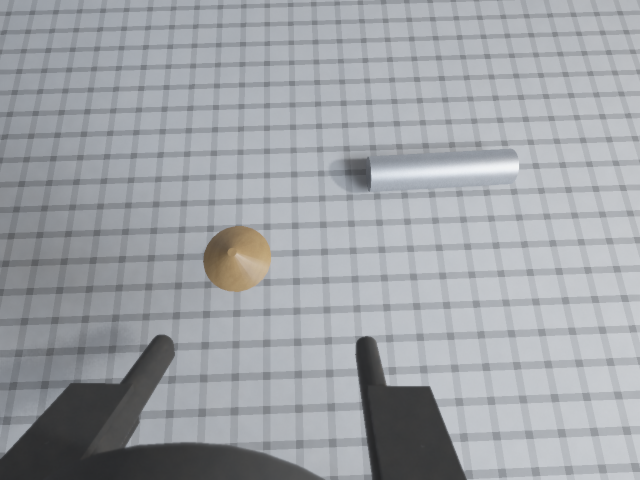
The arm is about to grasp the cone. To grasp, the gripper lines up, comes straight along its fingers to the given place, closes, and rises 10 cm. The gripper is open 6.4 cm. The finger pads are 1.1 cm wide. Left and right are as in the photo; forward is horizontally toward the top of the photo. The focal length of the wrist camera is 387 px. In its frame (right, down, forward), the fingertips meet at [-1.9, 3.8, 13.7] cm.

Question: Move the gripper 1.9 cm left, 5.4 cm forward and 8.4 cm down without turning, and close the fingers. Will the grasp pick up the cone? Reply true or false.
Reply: false

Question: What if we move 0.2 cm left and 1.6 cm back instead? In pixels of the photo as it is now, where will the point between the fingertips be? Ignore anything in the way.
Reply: [258, 395]

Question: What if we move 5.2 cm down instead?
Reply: [279, 350]
